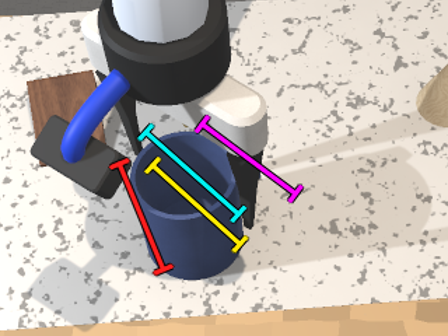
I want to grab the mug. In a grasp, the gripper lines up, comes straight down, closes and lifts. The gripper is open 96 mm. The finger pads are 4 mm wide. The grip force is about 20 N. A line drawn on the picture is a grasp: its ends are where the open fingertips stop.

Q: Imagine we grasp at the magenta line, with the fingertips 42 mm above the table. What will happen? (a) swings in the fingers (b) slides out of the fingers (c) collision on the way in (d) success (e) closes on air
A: d
